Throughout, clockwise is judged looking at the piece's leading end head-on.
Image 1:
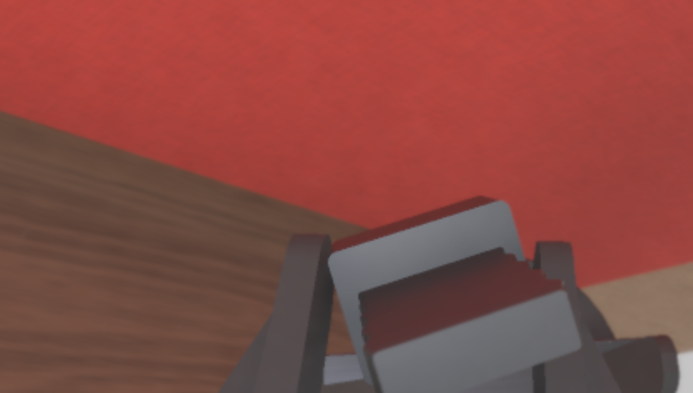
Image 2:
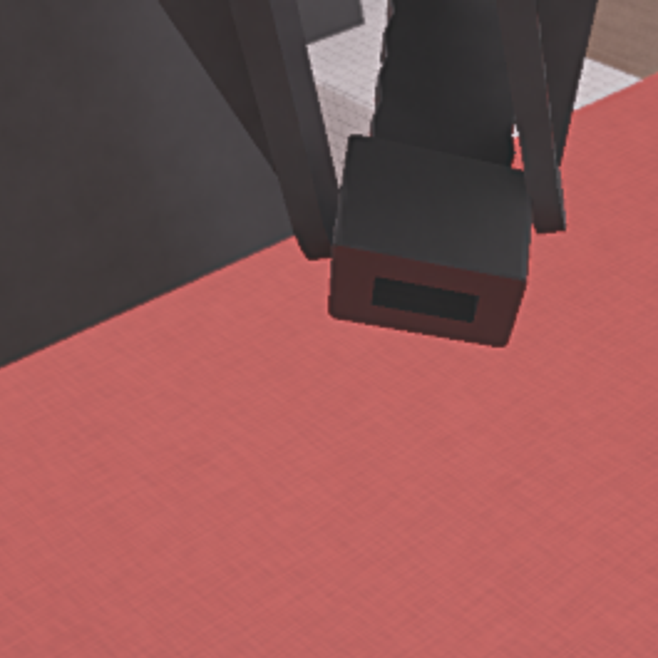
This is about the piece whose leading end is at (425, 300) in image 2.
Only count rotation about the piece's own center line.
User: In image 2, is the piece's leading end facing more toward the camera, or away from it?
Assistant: Toward
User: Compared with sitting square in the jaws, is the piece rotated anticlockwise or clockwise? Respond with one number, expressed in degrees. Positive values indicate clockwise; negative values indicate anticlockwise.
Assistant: 19
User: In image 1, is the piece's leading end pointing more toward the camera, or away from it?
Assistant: Away
